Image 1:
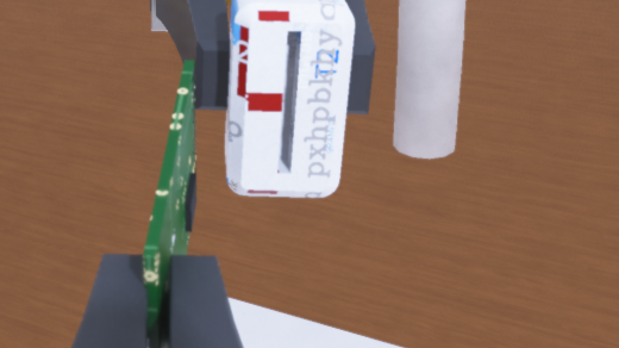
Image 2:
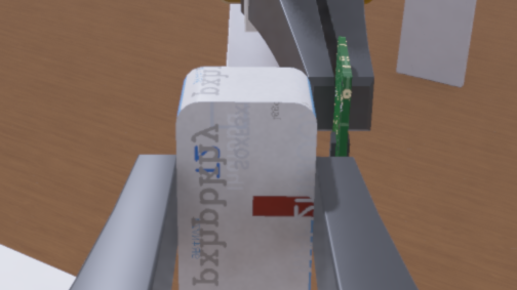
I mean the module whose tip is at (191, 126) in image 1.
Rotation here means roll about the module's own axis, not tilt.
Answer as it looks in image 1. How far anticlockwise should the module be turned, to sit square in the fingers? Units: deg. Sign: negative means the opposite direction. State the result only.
-3

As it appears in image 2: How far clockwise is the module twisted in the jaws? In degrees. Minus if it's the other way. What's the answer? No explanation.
3

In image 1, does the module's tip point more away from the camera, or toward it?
away

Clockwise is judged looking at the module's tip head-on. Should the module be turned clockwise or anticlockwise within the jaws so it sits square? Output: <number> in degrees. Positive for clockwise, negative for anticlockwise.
-3

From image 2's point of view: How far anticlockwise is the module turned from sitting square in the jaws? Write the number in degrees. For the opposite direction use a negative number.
-3
